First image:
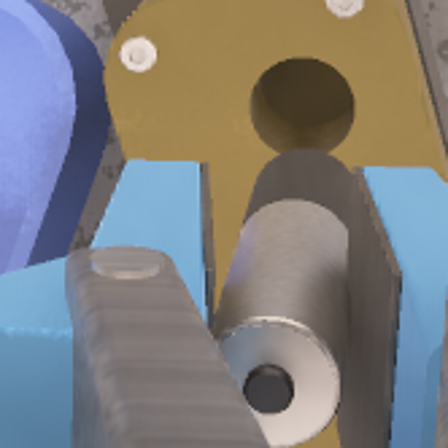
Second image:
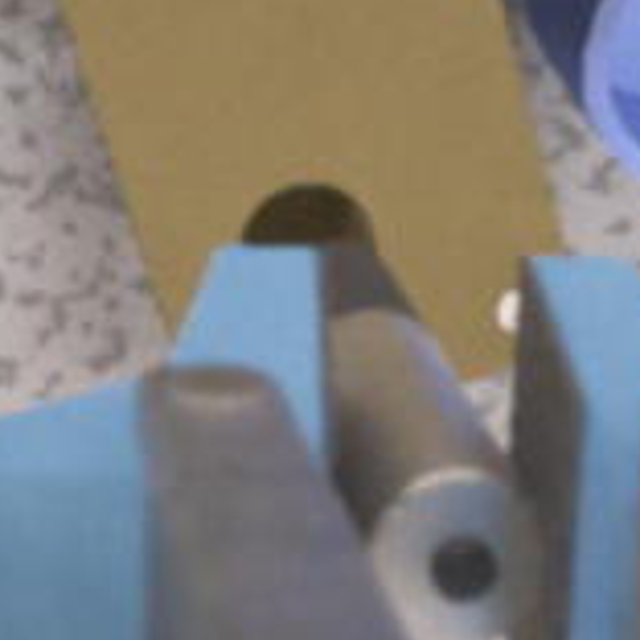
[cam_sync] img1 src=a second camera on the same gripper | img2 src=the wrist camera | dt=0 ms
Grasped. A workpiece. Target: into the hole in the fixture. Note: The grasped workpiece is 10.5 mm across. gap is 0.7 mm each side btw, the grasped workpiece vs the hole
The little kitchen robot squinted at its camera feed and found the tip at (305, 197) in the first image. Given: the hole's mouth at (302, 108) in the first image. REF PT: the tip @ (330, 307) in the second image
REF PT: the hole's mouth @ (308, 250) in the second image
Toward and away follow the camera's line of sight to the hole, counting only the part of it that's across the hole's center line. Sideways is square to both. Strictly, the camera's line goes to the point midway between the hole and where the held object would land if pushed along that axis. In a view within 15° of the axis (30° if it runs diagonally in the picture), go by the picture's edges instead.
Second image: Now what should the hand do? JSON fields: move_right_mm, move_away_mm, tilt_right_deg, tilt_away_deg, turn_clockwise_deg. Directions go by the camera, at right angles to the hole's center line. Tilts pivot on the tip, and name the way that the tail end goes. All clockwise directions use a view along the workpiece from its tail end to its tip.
{"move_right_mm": 0.4, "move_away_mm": 3.4, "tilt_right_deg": 0, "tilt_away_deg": 0, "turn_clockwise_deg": 0}
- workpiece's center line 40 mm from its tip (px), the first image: (273, 362)
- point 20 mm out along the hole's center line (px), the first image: (289, 158)
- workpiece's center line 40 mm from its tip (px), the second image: (444, 533)
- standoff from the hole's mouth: 23.8 mm
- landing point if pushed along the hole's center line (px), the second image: (286, 219)
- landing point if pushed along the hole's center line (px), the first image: (318, 133)
